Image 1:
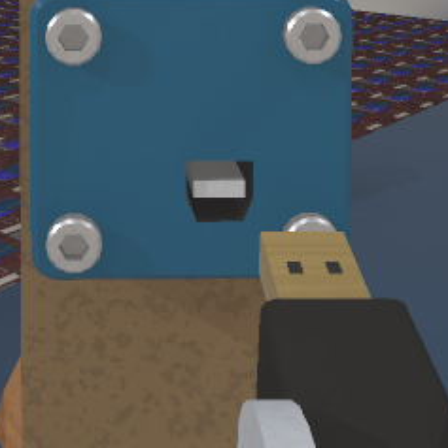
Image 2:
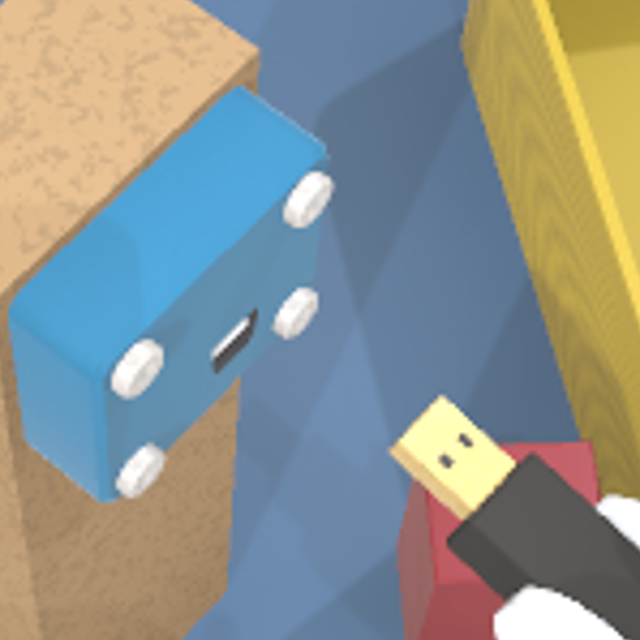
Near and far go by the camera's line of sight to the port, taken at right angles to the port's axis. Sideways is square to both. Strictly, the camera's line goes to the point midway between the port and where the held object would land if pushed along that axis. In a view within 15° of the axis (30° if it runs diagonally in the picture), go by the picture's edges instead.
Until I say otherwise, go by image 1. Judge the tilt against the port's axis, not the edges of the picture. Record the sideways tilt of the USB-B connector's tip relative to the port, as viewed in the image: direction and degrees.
Right, 6°

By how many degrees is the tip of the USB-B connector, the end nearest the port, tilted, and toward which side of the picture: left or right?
6° to the right

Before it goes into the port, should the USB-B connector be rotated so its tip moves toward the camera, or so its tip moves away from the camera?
It should be rotated so its tip moves away from the camera.

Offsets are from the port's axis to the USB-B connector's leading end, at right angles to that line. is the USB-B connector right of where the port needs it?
yes

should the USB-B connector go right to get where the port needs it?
no
